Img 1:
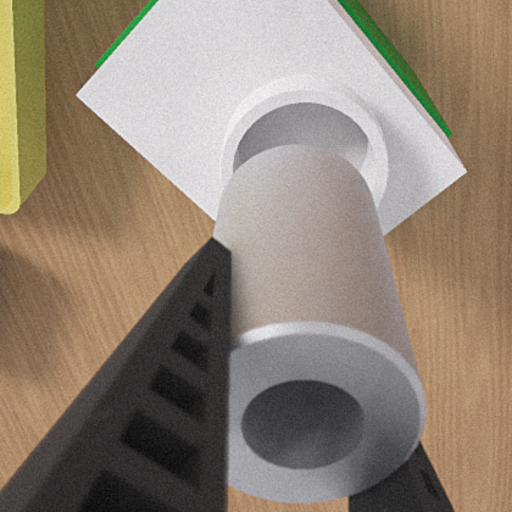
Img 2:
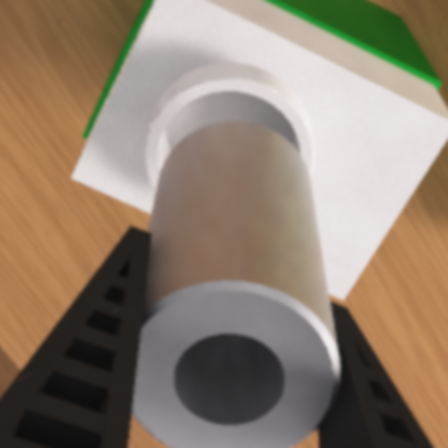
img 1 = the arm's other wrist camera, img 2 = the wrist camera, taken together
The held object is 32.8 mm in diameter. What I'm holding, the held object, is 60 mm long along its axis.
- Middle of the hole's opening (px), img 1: [304, 174]
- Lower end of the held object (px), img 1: [296, 220]
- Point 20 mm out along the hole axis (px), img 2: [227, 197]
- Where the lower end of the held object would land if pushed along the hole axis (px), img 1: [295, 179]
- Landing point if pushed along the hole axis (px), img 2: [235, 151]

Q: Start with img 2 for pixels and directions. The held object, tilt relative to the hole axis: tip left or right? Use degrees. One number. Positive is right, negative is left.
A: 0
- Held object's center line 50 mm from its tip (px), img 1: [301, 377]

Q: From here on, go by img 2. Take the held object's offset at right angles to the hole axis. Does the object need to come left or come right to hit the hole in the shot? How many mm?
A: Left, 1.5 mm

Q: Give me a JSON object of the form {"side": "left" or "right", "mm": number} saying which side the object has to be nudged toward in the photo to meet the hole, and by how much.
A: {"side": "left", "mm": 1.5}
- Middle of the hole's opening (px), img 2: [229, 158]
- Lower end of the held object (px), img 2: [234, 193]
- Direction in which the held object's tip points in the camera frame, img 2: [0.01, -0.36, 0.93]

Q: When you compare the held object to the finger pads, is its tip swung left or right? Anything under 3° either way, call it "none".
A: none

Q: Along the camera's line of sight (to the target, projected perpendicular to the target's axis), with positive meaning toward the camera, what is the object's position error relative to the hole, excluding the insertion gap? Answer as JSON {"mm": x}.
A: {"mm": 1.9}
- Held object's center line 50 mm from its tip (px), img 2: [230, 338]
